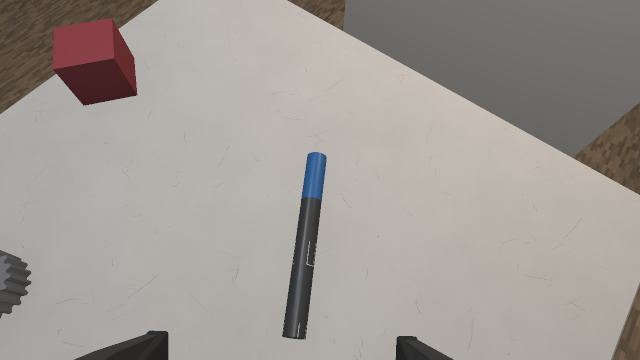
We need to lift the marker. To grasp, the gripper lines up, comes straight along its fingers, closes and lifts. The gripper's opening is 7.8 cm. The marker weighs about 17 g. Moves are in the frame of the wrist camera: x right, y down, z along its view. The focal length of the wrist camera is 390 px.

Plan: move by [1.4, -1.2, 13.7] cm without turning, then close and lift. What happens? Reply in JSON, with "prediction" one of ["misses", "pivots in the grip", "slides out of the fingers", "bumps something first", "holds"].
{"prediction": "misses"}
